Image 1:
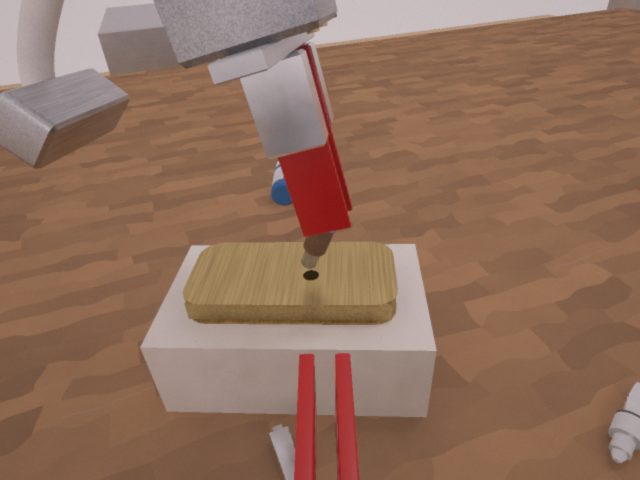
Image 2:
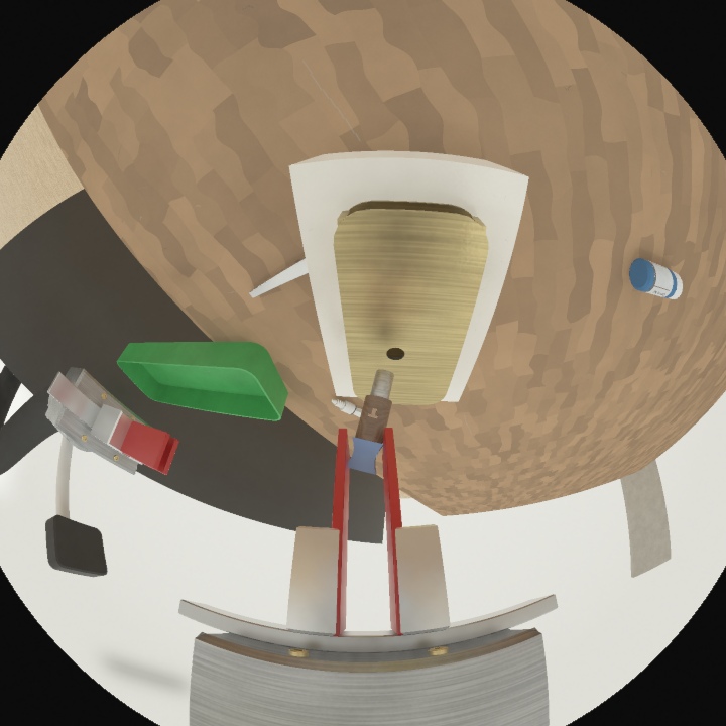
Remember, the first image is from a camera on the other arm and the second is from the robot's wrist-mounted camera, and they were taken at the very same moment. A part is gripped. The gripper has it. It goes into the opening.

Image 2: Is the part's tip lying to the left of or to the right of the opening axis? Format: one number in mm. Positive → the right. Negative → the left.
-4.5

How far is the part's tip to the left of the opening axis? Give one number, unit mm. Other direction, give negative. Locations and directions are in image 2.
4.5

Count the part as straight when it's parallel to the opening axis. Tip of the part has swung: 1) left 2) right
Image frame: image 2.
2

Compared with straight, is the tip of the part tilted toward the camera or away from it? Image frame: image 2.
The tip is tilted 19.6° toward the camera.
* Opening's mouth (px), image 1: [311, 275]
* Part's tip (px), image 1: [308, 262]
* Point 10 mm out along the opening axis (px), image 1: [309, 261]
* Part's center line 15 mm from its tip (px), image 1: [316, 244]
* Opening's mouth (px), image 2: [395, 354]
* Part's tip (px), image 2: [385, 373]
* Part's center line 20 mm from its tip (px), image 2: [375, 414]
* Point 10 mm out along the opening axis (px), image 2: [395, 369]
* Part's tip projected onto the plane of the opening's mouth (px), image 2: [386, 353]
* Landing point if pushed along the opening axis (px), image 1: [310, 280]

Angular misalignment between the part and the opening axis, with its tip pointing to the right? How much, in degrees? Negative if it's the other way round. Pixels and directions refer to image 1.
-17.9

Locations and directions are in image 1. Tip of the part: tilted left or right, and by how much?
Left by 17.9°
